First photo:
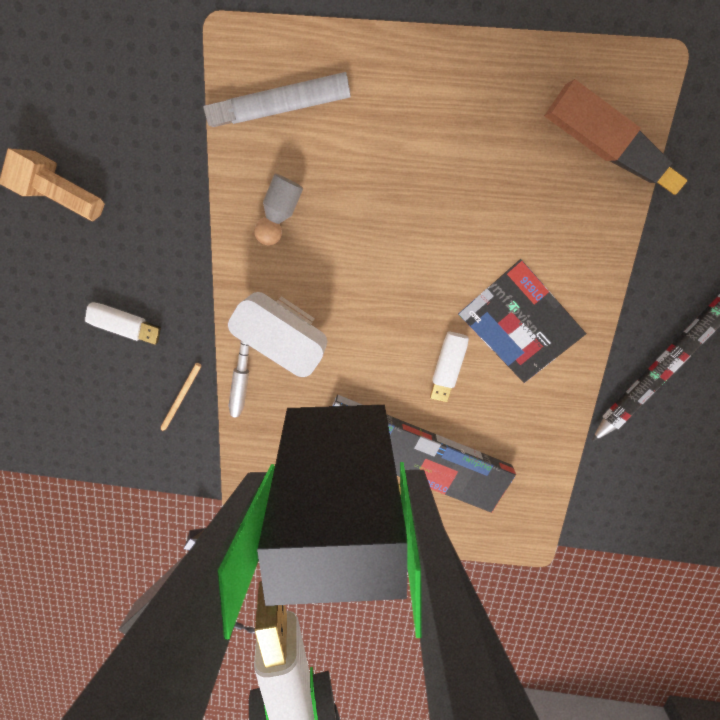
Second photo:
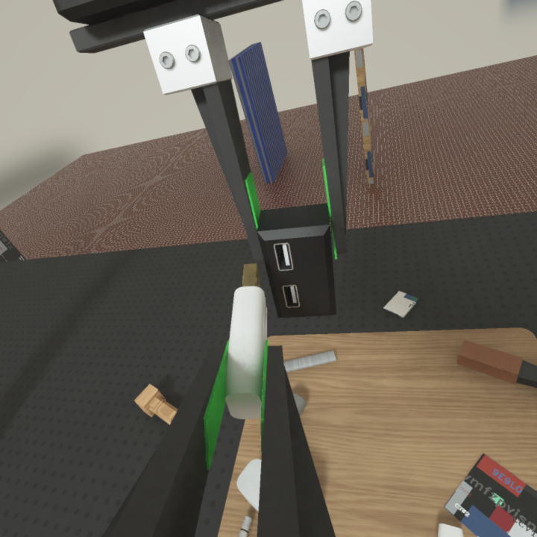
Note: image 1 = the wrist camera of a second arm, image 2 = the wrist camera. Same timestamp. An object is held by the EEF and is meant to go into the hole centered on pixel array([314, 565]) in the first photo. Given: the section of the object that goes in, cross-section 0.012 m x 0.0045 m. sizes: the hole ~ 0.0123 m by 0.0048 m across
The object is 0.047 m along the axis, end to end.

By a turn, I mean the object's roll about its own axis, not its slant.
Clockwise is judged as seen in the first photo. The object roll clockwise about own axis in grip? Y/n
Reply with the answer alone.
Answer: Yes
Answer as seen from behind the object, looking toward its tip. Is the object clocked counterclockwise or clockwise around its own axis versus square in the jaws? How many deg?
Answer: 4 deg counterclockwise
